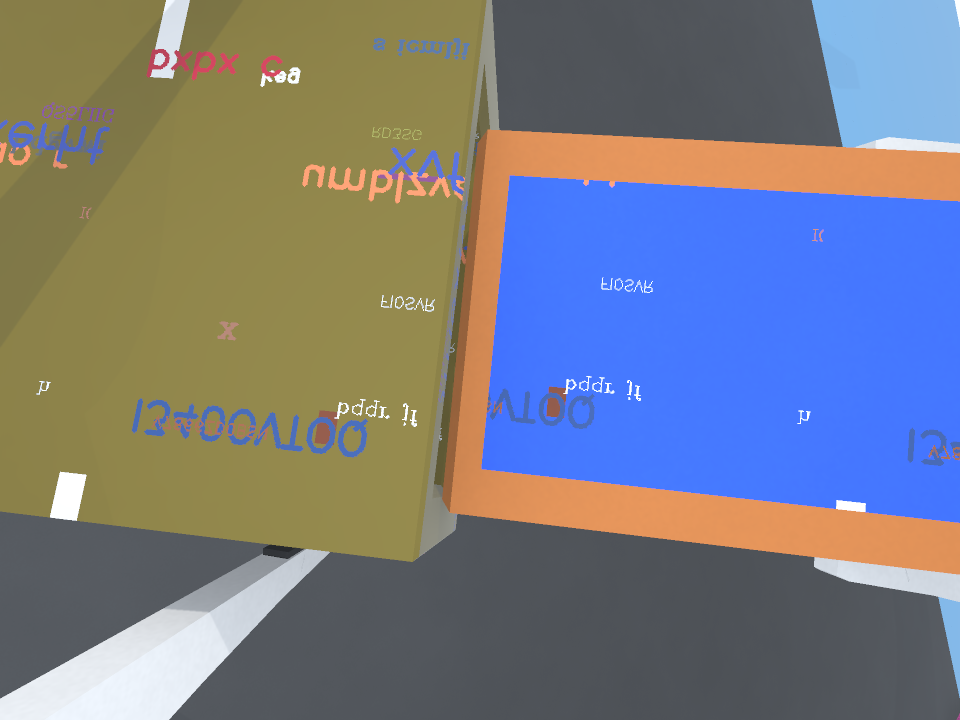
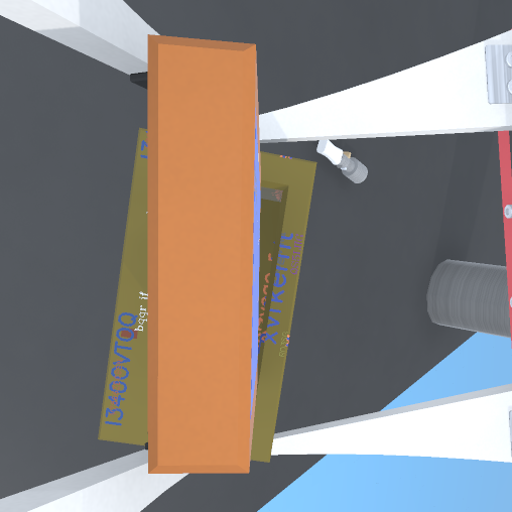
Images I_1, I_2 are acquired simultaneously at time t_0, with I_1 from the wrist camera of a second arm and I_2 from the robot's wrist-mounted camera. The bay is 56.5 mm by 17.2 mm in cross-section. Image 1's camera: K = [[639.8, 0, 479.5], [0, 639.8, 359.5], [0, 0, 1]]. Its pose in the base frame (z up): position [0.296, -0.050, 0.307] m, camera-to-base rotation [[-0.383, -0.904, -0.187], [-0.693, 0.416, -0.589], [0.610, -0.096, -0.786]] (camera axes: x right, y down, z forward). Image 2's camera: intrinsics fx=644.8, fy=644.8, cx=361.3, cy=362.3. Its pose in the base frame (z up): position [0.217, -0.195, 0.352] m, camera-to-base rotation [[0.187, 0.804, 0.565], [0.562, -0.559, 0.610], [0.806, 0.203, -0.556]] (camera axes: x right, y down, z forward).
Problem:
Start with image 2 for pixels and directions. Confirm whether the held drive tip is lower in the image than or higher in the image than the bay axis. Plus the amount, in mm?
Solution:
higher, 5.0 mm
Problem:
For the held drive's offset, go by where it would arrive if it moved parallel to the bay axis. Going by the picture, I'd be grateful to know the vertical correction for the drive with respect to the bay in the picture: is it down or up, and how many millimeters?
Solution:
Down, 5.0 mm
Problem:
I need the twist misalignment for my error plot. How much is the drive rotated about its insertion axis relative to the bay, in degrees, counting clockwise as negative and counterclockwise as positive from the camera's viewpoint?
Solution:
8°
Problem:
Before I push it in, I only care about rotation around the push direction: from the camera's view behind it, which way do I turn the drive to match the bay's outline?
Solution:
Clockwise
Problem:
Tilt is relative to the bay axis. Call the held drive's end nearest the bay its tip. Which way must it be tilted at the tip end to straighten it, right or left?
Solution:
right
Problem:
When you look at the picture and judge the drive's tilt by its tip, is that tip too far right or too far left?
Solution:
The tip is too far left.
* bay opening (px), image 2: (230, 298)
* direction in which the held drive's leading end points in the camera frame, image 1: [-0.99, -0.09, 0.12]
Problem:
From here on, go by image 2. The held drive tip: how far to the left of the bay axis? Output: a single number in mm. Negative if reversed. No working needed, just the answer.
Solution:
-1.0
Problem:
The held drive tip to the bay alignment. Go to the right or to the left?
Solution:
left
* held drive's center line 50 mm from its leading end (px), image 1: (832, 354)
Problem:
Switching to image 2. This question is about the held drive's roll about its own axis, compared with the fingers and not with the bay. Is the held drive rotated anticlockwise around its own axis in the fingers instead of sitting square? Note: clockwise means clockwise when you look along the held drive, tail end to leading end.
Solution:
no
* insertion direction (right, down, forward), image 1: [-0.99, -0.10, 0.08]
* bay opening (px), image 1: (466, 288)
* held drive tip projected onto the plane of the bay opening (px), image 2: (234, 277)
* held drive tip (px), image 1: (464, 322)
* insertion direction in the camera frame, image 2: [-0.11, -0.11, 0.99]
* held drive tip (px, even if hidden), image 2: (233, 277)
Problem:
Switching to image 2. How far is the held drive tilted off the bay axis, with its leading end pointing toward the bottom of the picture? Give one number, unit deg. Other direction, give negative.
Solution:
0
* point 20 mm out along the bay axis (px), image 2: (221, 298)
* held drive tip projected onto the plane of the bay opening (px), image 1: (462, 322)
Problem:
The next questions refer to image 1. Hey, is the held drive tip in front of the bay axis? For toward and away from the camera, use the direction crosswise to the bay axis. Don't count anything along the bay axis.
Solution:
yes
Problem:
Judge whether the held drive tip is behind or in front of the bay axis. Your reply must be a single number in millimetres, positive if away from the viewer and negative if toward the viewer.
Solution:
-1.5
